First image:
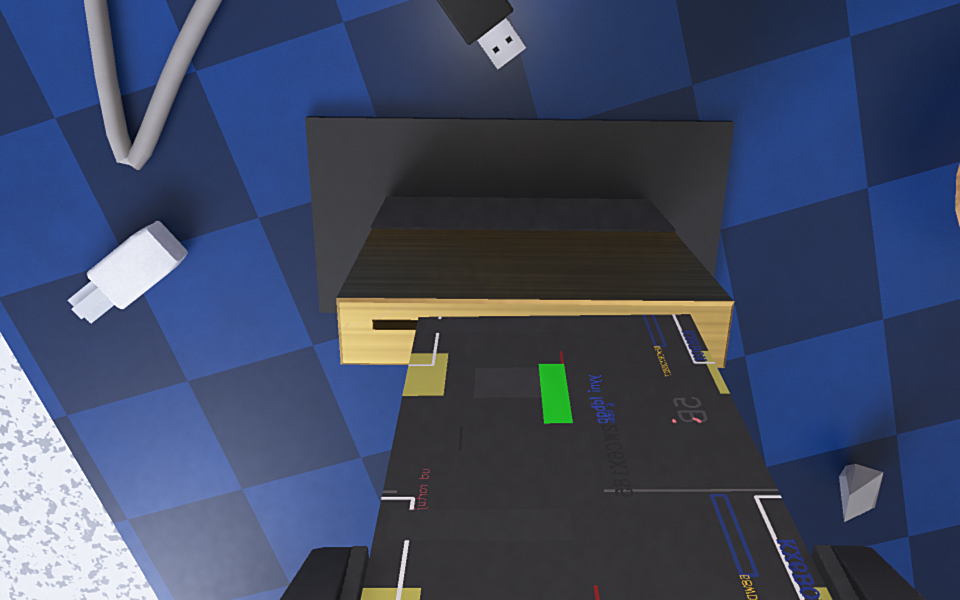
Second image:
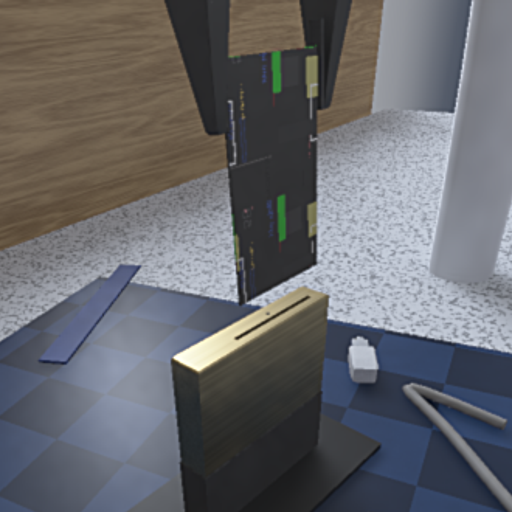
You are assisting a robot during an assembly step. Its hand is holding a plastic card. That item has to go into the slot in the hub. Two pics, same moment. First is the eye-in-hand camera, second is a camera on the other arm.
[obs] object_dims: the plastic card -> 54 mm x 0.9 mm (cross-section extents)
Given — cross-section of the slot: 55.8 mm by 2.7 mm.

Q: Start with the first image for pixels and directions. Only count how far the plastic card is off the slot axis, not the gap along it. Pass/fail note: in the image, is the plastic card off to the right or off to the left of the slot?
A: Off to the right
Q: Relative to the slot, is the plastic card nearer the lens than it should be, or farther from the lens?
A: Nearer
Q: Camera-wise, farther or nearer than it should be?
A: Nearer
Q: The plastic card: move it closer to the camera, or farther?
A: Farther
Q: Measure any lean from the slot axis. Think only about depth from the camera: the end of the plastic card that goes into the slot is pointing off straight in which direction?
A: Toward the camera
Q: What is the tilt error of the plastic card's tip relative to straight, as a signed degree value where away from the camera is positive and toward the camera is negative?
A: -5°
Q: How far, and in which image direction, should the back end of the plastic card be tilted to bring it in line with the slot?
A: 2° to the right
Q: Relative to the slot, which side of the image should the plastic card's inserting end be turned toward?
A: Left
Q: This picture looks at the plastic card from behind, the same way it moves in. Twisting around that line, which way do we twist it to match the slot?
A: Clockwise.
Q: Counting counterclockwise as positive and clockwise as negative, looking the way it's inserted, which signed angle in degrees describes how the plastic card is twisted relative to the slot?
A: 2°
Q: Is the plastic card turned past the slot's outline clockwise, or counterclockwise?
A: counterclockwise
